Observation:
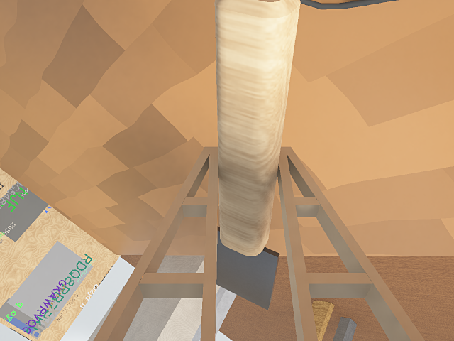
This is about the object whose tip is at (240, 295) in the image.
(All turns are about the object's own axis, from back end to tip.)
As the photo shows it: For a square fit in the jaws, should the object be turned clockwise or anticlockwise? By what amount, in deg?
anticlockwise, 28.1°
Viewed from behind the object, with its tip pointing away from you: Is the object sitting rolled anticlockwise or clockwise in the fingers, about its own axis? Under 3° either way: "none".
clockwise
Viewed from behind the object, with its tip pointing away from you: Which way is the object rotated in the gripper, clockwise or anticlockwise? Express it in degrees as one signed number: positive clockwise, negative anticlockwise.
28.1
